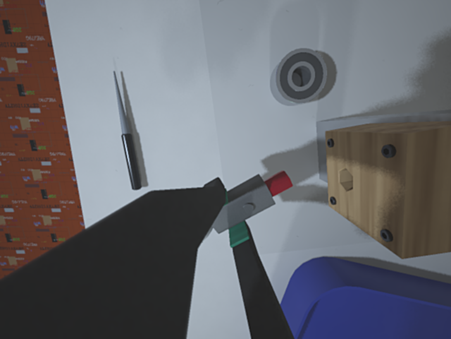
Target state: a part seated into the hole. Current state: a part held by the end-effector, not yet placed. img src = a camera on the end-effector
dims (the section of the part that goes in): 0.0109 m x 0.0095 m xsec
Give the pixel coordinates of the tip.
(287,177)

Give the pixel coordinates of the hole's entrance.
(345,179)

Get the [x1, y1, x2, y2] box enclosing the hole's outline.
[338, 168, 352, 191]

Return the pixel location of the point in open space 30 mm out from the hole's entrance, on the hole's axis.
(278,190)

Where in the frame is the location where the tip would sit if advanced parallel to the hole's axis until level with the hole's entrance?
(325,171)

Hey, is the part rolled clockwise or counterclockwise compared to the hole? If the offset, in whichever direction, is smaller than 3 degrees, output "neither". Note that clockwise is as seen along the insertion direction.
Clockwise

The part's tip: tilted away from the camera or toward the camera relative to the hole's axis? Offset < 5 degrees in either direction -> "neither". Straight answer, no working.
Toward

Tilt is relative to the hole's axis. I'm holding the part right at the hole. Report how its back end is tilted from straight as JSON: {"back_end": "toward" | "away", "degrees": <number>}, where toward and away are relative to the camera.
{"back_end": "away", "degrees": 7}

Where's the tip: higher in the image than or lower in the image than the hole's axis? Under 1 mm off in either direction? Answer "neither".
Higher

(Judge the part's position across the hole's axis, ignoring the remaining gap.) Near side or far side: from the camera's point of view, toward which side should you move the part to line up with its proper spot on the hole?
Near side

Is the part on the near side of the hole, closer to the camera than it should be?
No
